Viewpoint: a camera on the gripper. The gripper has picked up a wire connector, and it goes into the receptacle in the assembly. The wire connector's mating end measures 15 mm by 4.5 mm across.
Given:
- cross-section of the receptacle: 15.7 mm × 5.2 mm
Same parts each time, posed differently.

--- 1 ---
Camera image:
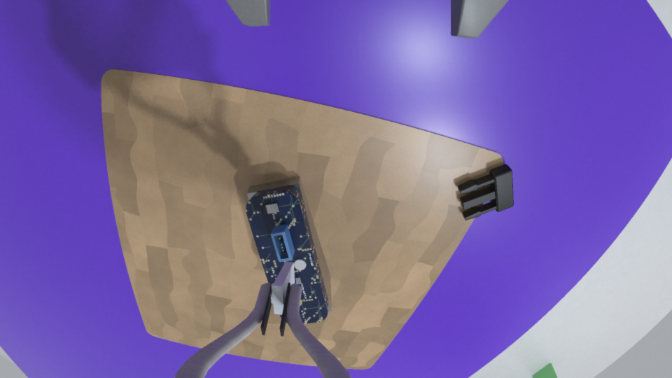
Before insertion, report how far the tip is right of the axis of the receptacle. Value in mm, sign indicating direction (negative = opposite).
9.6
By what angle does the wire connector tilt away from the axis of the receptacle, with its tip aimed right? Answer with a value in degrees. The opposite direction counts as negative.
5
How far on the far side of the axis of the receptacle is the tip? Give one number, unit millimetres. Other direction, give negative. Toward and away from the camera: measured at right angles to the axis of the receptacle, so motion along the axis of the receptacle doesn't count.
2.4
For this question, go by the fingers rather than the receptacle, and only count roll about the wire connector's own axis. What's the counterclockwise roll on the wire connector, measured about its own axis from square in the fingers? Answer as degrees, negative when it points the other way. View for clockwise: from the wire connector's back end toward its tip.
0

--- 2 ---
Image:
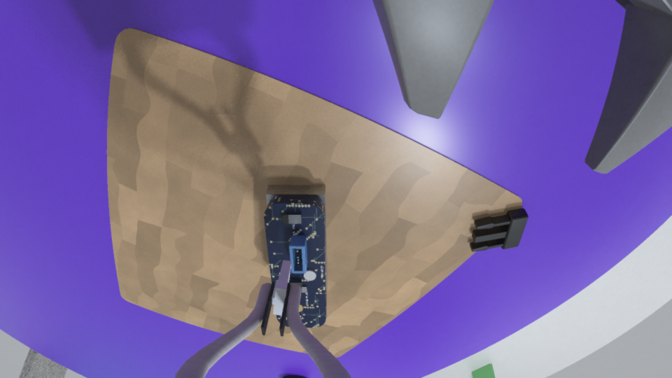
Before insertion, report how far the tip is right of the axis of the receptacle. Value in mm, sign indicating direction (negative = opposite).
-5.1
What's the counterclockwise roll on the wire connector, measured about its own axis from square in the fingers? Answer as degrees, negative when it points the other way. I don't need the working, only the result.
-10
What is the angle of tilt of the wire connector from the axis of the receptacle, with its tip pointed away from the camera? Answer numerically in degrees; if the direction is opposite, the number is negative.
3

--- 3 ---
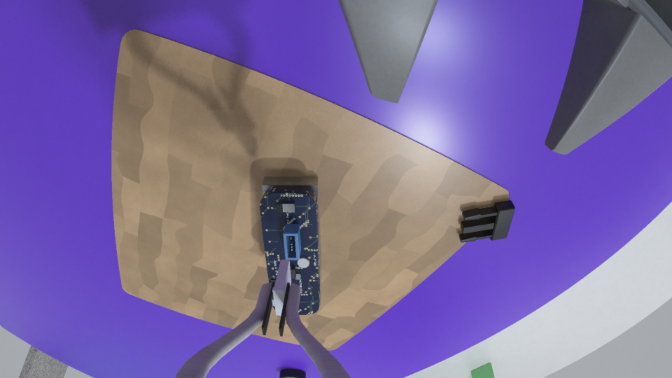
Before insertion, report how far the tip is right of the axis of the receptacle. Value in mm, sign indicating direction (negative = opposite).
0.0
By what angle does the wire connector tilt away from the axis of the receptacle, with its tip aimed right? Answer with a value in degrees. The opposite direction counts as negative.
0
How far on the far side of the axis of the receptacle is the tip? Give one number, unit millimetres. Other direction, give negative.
0.0
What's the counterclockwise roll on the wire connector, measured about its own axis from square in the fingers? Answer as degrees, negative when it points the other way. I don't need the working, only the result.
0
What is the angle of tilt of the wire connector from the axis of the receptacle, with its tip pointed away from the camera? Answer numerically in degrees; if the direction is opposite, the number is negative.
0
